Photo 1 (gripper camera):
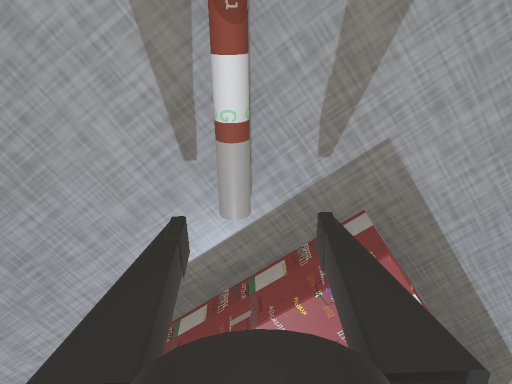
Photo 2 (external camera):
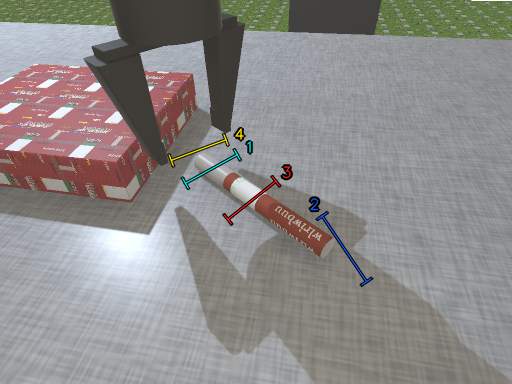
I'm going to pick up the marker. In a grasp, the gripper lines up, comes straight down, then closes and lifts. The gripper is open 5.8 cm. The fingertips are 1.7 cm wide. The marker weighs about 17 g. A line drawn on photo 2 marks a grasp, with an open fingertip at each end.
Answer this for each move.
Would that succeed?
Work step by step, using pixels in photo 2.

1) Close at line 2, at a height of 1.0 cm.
Open fingertips: (322, 216) and (366, 281)
Way in: clear.
The fingers overlap it by 0.6 cm from their tips.
They only catch its edge, so the first finger pushes it aside.
Answer: No.
